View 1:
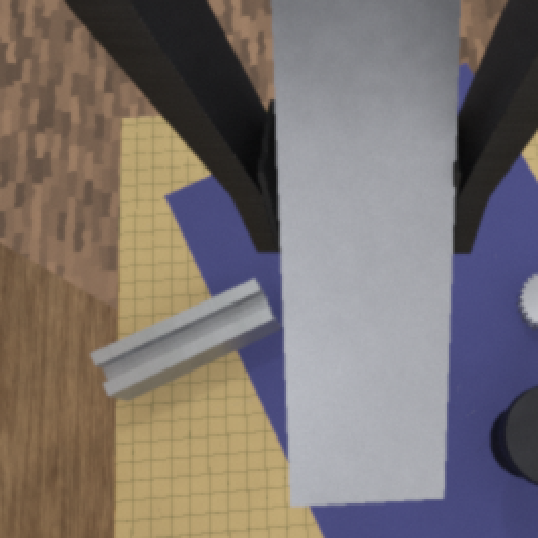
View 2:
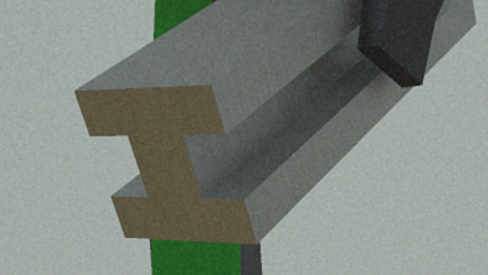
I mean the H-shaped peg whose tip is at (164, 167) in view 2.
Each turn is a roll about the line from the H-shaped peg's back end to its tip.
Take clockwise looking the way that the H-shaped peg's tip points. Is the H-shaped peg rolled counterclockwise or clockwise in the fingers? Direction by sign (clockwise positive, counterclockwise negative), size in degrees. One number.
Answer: -6
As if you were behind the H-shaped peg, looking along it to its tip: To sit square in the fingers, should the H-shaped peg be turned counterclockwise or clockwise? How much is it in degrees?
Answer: clockwise, 6 degrees
